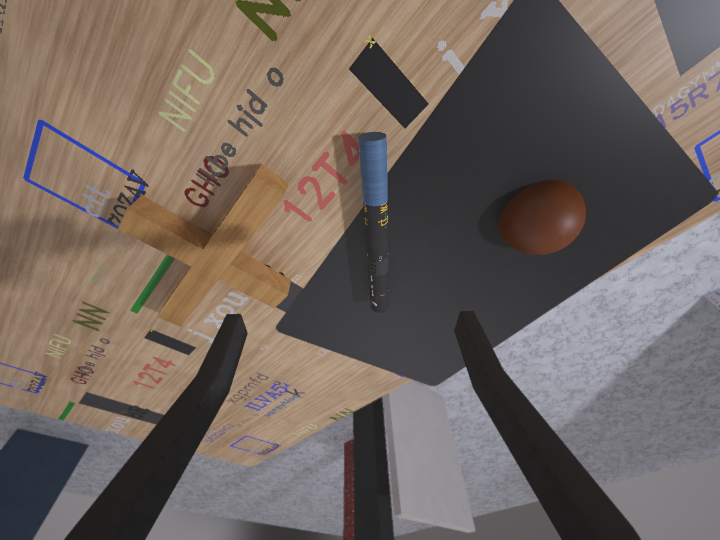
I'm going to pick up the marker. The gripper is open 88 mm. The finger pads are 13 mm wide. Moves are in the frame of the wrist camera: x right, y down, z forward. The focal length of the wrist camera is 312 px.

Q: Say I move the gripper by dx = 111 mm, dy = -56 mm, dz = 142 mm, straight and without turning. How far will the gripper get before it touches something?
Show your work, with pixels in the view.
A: Path of the gripper's tip: (351, 322) to (483, 231)
Height above the table: 107 mm to -34 mm
After 115 mm, a finger hits the dome at (526, 245).
Answer: About 115 mm
